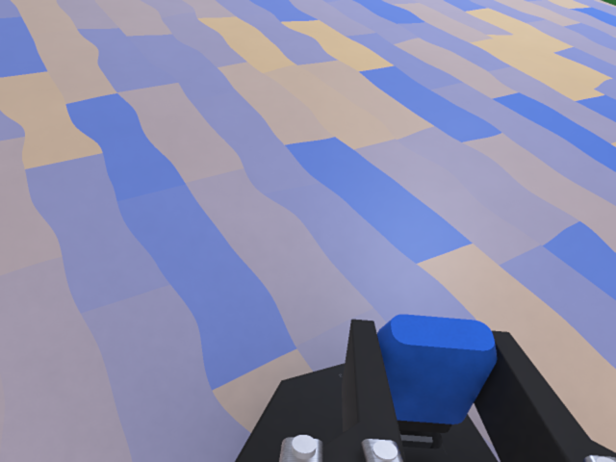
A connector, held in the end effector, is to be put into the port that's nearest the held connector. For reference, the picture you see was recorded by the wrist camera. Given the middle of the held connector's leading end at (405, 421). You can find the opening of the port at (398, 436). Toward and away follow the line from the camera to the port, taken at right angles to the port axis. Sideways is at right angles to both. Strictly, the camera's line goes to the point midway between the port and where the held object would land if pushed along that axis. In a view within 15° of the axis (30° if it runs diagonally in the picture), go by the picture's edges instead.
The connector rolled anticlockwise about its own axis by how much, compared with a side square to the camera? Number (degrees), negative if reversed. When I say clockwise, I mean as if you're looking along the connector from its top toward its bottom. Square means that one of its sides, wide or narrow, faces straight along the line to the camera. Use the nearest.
26

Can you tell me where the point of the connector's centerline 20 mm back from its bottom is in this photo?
(419, 386)

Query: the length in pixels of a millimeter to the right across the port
3.2

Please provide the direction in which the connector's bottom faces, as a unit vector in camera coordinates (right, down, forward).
[-0.09, 0.75, 0.65]

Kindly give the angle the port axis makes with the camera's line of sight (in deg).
31°

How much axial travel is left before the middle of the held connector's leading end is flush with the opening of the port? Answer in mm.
10 mm

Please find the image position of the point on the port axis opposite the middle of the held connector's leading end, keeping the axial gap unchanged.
(404, 421)

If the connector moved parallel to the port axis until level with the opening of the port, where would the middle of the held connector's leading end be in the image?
(399, 436)
